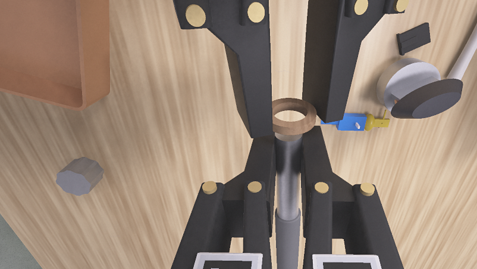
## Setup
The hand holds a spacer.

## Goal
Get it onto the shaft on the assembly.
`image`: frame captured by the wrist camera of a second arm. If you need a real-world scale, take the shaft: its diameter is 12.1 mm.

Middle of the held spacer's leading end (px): (289, 119)
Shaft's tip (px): (288, 133)
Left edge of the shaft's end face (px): (274, 133)
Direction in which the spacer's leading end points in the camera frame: [-0.02, 0.72, 0.69]
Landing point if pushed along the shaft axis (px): (289, 134)

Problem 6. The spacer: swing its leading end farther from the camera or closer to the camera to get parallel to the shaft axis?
Closer

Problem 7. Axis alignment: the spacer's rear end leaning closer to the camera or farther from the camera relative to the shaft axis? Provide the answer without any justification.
Closer

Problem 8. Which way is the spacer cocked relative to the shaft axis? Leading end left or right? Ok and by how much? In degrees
Left, 1°

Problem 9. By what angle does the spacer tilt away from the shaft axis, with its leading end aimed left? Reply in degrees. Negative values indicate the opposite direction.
1
